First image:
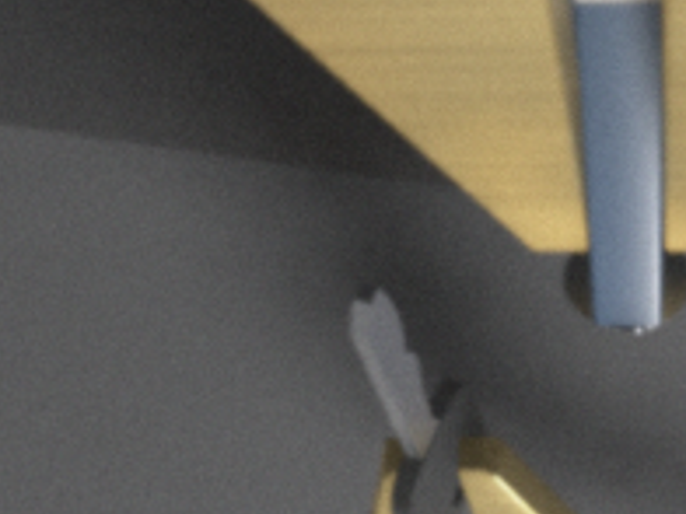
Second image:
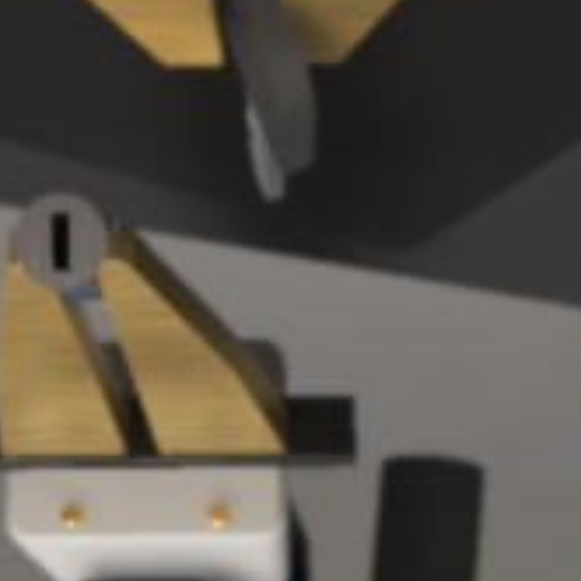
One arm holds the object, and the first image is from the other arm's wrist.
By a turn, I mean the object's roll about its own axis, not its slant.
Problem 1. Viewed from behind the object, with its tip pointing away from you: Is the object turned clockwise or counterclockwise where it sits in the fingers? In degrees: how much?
Counterclockwise, 20°
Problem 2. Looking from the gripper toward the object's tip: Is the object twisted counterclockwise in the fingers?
Yes
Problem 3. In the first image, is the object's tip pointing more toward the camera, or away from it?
Toward
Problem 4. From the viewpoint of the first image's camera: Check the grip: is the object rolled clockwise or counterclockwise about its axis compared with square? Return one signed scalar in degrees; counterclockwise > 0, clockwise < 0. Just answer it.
-20
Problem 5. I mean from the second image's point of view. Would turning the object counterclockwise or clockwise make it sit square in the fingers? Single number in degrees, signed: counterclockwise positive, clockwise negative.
-20
